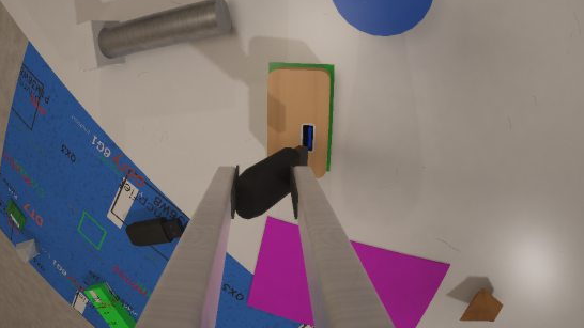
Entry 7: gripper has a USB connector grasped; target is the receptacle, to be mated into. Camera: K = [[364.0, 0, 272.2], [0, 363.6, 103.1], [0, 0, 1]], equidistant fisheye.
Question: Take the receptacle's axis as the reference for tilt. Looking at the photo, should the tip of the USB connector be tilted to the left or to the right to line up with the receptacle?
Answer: To the left.
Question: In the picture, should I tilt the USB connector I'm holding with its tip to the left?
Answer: Yes
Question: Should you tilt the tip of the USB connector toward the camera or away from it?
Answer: away
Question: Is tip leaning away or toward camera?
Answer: toward
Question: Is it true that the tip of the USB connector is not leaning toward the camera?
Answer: No
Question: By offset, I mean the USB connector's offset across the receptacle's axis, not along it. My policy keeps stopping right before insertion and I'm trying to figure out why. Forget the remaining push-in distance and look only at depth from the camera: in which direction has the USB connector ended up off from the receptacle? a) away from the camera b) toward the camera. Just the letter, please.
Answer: a
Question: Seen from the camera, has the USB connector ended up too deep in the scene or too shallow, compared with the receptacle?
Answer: Too deep
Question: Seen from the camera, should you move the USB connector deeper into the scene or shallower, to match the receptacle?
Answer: Shallower
